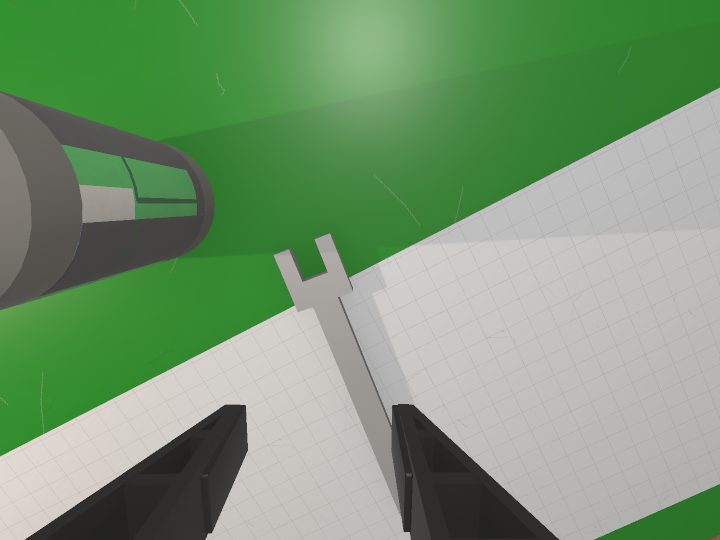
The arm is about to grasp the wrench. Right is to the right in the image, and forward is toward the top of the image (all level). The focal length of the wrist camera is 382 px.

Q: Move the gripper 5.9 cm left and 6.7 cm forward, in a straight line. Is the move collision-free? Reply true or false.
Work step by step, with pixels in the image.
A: Path of the gripper's tip: (319, 427) to (82, 186)
Height above the table: 12.0 cm to 12.0 cm
After 6.4 cm, a finger hits the bottle at (30, 233).
Answer: false
